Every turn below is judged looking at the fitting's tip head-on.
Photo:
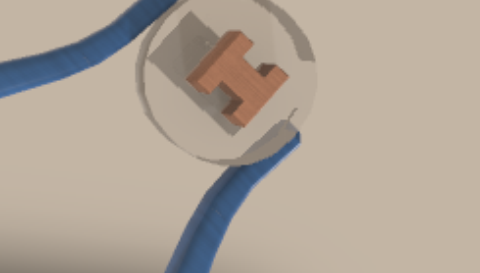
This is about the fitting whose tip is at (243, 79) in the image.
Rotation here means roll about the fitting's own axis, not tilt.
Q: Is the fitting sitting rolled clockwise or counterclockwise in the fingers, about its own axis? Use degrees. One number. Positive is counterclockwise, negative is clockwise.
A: 7

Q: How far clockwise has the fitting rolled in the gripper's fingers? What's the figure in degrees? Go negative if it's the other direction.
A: -7
